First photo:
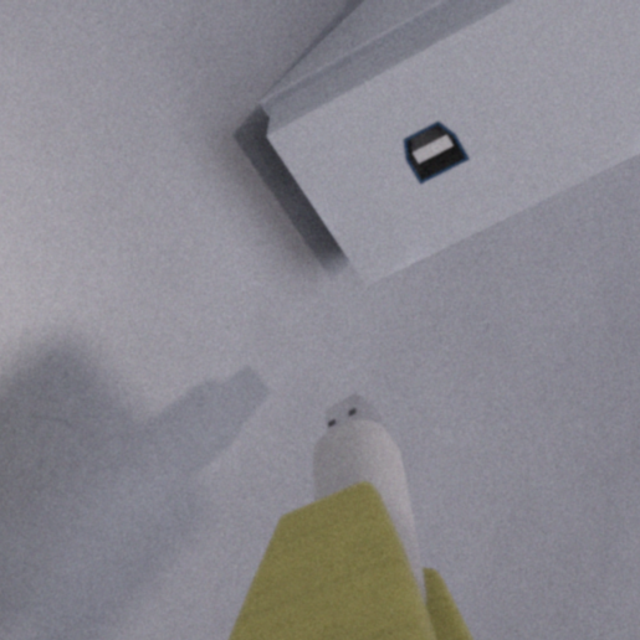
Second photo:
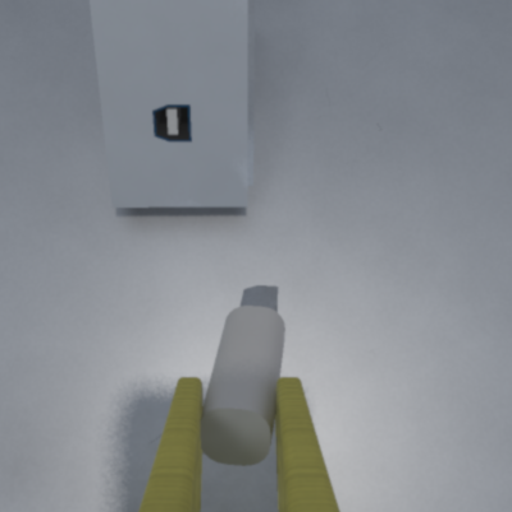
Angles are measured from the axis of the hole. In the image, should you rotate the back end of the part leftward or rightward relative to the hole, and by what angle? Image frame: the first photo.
Leftward, 4°
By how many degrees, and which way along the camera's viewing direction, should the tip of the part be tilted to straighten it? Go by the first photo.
10° toward the camera
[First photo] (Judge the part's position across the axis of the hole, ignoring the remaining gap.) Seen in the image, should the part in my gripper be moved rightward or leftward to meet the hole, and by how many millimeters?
Rightward, 14.9 mm
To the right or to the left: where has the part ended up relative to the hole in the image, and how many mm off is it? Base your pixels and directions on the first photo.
To the left, 14.9 mm
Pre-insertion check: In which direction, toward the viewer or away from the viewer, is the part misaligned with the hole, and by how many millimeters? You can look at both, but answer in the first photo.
Away from the viewer, 29.7 mm
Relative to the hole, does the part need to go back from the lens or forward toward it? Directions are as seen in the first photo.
Forward toward the lens, 29.7 mm.
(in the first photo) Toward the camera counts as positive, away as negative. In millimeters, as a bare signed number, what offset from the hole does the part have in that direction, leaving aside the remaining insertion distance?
-29.7
